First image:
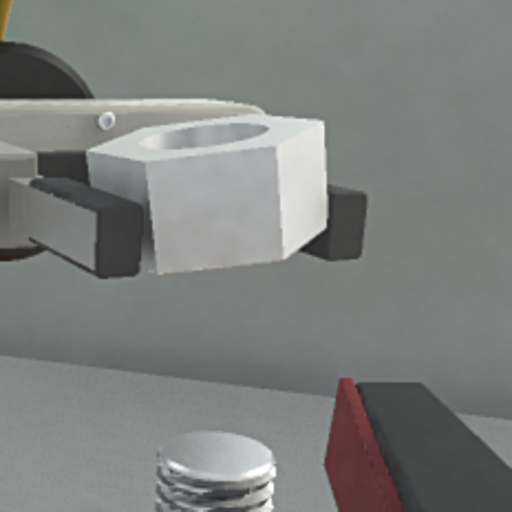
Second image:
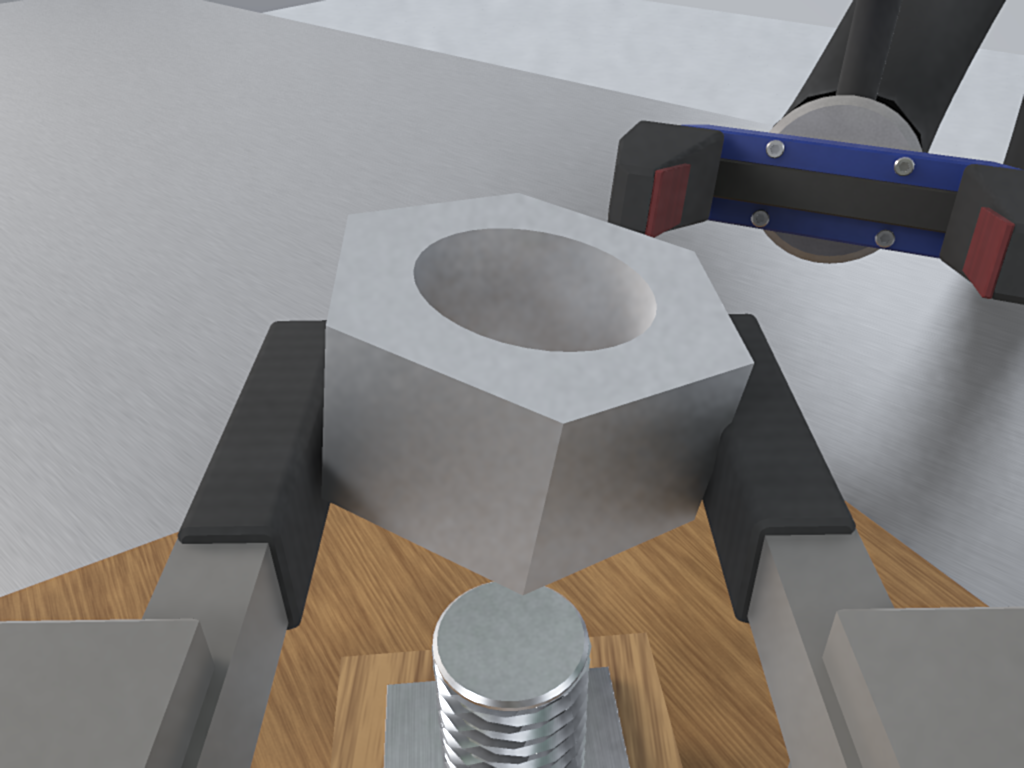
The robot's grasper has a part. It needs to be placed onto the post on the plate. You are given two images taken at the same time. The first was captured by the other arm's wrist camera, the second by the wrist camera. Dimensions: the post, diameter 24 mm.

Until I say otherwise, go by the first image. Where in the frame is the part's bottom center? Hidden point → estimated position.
(212, 240)

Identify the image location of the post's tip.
(216, 451)

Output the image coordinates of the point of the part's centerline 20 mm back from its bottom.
(203, 137)

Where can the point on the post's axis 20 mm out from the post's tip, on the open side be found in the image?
(223, 357)

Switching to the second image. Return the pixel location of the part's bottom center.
(506, 441)

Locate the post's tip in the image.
(510, 636)

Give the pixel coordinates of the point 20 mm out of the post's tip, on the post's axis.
(508, 539)

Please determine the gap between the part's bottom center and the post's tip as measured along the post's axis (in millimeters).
41.9 mm

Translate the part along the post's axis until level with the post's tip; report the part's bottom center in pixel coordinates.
(511, 673)

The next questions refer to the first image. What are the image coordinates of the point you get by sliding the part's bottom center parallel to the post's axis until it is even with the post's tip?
(200, 440)

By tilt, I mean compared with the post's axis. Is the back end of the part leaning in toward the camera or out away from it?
toward

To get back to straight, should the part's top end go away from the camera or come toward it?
Away

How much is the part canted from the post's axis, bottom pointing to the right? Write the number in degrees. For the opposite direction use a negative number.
8

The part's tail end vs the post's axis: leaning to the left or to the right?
left

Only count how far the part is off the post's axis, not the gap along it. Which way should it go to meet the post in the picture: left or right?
Right

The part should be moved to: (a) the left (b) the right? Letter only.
b

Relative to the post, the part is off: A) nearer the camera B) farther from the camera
B

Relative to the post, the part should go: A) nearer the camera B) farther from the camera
A

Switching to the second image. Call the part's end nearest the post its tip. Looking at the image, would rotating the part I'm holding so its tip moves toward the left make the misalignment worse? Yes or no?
Yes

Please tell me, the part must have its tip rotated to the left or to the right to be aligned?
To the right.
